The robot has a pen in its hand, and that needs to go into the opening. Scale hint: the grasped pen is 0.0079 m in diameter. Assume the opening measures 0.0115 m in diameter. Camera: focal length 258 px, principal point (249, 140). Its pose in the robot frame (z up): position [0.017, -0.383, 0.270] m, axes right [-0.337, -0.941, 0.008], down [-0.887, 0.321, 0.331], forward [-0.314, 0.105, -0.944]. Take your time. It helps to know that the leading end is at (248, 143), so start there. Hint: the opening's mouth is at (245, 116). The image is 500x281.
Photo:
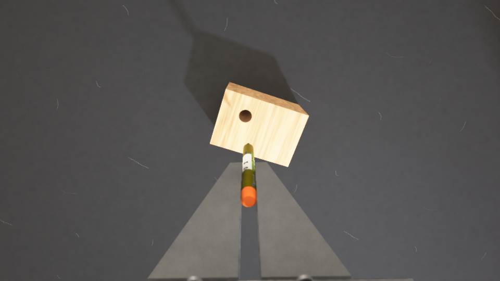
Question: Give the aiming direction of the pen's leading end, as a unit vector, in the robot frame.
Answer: [-0.02, 0.01, -1.00]

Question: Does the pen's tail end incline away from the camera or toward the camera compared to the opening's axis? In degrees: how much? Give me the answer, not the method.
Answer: Toward, 1 degree

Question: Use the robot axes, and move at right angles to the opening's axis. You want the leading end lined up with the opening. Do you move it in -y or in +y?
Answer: -y

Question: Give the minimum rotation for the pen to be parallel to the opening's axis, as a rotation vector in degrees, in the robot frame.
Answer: [0, -1, 0]

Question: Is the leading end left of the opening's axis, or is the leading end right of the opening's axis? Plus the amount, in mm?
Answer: Right, 2.6 mm

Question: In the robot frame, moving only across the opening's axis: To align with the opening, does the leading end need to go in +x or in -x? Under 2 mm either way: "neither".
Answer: +x

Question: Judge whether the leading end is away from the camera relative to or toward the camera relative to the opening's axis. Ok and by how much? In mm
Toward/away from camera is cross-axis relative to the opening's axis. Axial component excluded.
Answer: Away, 16.5 mm

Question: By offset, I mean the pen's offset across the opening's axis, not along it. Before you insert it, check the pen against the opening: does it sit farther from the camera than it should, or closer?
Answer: Farther
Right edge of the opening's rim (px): (251, 116)
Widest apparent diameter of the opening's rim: 13 px
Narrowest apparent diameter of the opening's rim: 13 px
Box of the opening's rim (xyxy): [238, 109, 251, 122]
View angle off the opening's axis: 14 degrees
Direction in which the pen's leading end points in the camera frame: [-0.01, -0.31, 0.95]
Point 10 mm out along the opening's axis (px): (245, 119)

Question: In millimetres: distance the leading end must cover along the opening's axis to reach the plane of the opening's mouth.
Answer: Can't tell exactly from nearly end-on: probably 14 to 37 mm. A look from the side would settle it.
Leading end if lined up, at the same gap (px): (245, 123)
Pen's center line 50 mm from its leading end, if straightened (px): (248, 170)
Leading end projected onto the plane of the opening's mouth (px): (248, 133)
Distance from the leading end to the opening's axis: 16.7 mm
